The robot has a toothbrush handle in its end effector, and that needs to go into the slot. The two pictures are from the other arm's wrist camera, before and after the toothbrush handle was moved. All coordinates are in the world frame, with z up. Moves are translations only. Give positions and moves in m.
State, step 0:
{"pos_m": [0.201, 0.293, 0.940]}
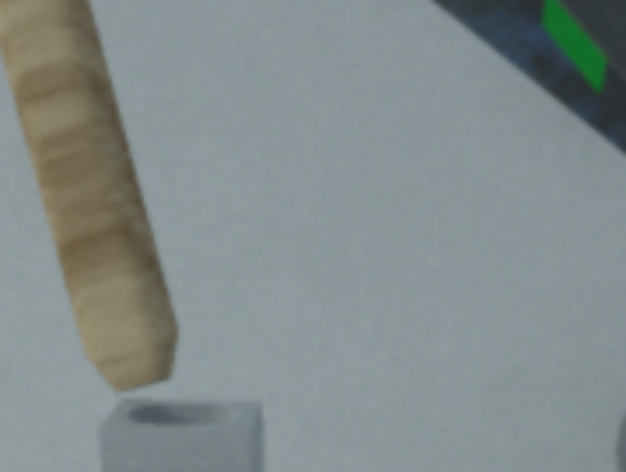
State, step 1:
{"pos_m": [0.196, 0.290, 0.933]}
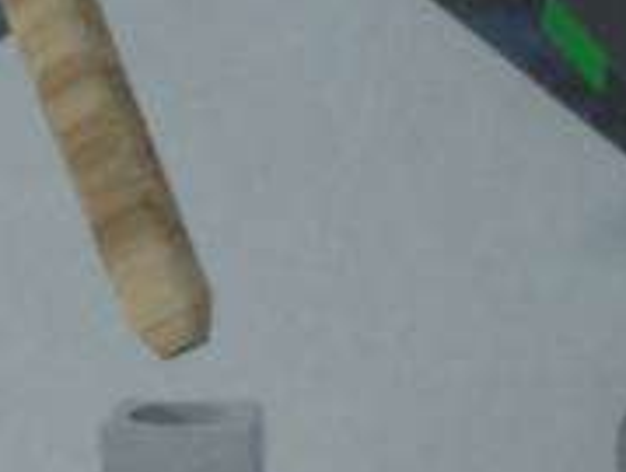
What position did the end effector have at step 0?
[0.201, 0.293, 0.940]

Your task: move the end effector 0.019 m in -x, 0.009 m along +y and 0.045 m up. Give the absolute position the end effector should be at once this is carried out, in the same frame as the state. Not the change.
[0.177, 0.299, 0.978]
